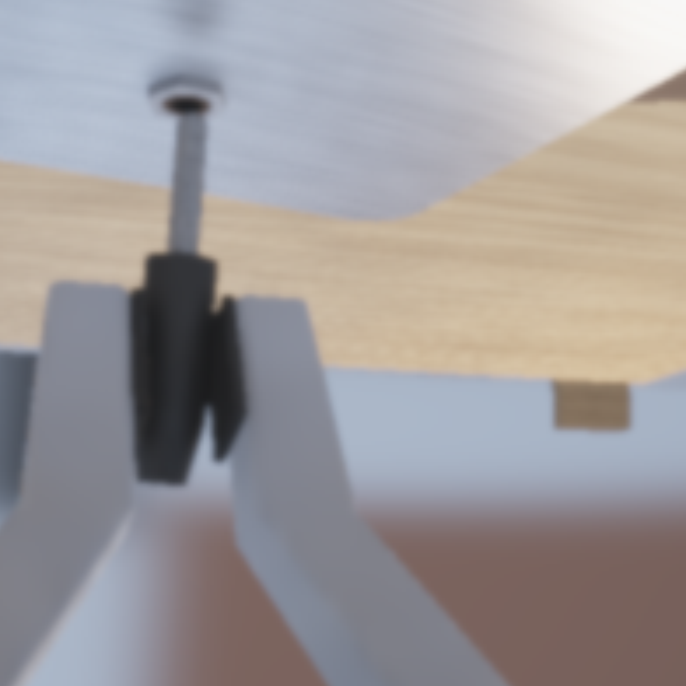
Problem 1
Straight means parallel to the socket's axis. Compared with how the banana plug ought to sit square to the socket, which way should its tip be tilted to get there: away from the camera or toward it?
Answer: Away from the camera
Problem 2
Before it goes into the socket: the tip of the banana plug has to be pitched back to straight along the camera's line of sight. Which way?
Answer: Away from the lens
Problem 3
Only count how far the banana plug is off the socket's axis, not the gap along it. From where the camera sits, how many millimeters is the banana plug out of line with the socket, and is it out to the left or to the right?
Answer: 1 mm, to the right
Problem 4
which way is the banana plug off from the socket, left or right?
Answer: right
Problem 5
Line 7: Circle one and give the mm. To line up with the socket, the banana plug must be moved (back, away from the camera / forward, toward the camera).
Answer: Back, away from the camera, 5 mm
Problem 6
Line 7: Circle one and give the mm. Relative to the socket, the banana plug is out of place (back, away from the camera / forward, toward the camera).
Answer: Forward, toward the camera, 5 mm
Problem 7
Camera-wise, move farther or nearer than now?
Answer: Farther
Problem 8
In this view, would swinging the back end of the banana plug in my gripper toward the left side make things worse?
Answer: Yes
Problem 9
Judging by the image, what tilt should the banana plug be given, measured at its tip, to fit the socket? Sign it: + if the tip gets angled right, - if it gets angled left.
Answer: -2°
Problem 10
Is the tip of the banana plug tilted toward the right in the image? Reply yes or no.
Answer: yes
